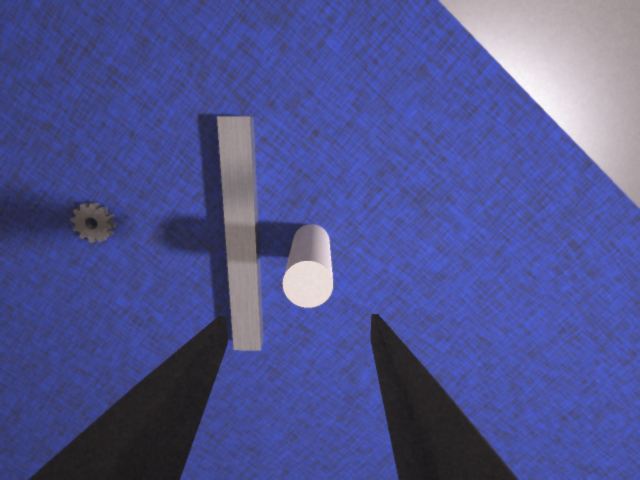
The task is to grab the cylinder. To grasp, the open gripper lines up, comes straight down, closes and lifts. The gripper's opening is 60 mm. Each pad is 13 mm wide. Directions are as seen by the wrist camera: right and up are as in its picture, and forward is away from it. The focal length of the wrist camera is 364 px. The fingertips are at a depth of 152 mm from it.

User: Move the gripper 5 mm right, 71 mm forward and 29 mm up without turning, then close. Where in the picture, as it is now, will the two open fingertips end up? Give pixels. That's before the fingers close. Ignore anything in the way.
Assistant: (264, 252) and (362, 251)

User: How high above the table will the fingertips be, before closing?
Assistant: 64 mm

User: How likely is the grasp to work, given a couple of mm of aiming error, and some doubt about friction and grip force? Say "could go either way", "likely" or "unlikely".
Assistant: could go either way
